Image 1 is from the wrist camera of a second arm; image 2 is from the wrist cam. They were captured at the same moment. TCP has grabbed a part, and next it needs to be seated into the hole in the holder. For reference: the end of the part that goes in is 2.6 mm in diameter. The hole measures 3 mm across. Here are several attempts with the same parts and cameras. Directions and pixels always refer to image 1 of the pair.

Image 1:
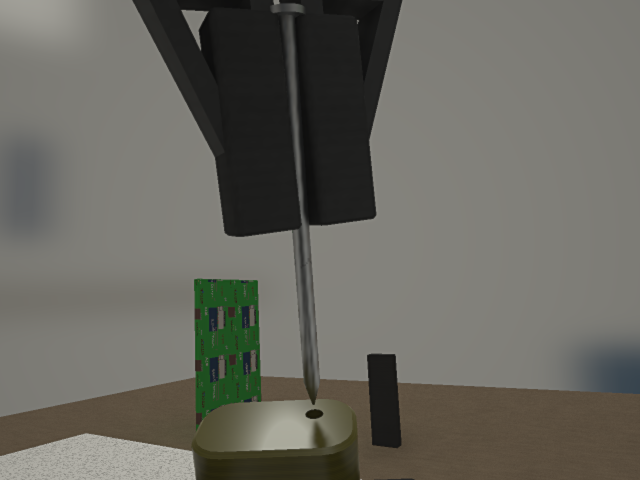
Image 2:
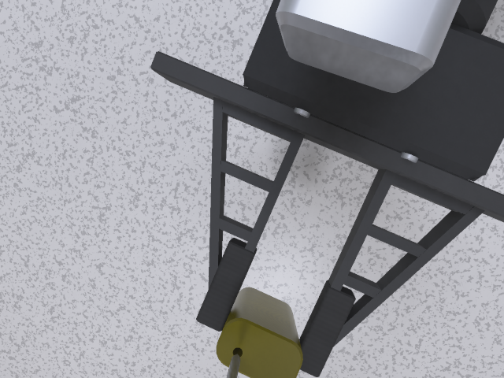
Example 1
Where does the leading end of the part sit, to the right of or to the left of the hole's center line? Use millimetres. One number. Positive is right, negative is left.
0.0

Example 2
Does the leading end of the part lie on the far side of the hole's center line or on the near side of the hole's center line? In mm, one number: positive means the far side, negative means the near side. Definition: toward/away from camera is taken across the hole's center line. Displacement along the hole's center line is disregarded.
0.0

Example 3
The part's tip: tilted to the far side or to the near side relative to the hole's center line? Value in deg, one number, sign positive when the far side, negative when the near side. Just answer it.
0

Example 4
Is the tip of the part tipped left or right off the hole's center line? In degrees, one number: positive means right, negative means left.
0

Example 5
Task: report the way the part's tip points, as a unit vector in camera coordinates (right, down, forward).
[0.06, 0.98, 0.18]

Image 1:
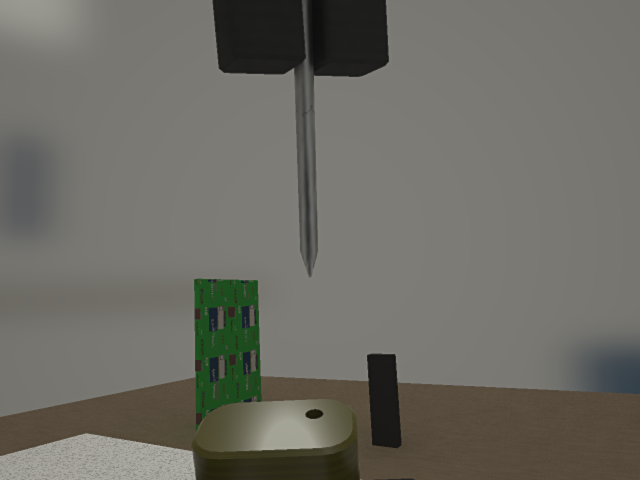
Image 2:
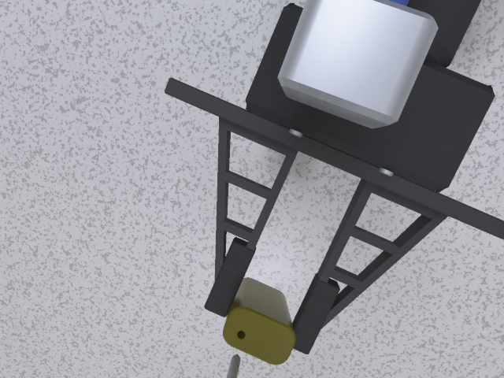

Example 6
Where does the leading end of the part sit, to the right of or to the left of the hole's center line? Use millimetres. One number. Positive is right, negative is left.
+0.9

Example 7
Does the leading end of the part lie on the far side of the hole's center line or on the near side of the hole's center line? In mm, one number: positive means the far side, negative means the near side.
-2.6

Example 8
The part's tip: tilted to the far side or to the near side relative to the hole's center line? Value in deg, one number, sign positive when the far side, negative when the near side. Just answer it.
+2

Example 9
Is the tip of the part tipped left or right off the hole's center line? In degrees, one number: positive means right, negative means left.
-2

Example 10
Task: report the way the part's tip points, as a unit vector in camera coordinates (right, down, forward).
[0.02, 0.98, 0.22]
